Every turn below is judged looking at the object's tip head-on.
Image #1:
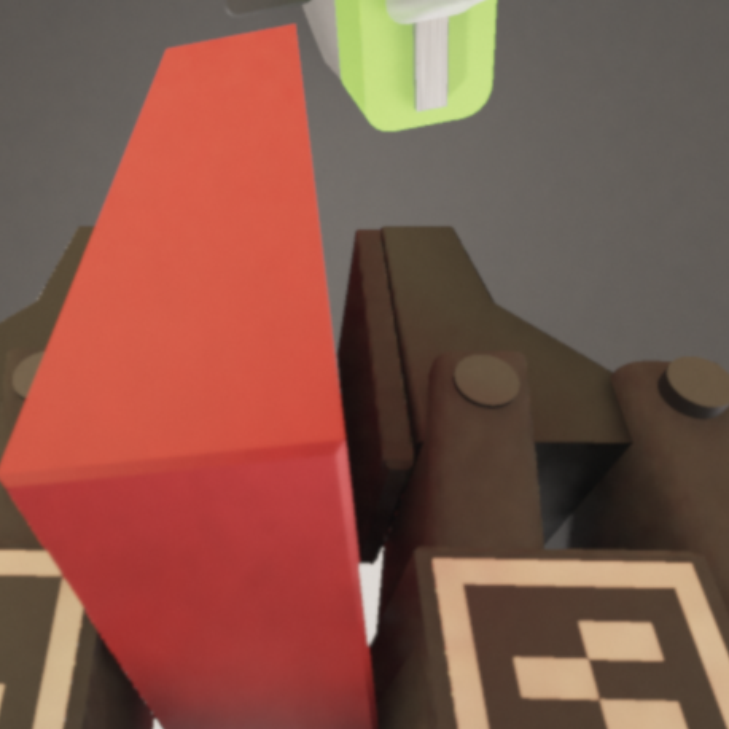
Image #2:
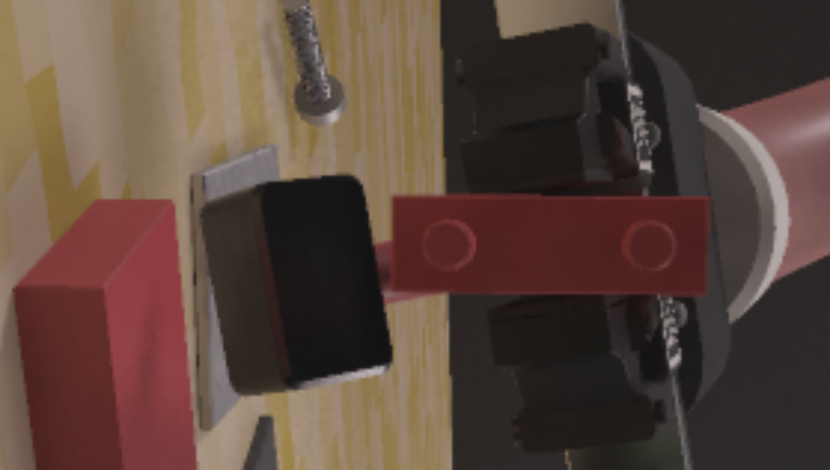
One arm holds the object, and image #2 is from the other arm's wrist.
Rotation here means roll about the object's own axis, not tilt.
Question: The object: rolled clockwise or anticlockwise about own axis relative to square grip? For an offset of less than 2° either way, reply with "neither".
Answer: clockwise
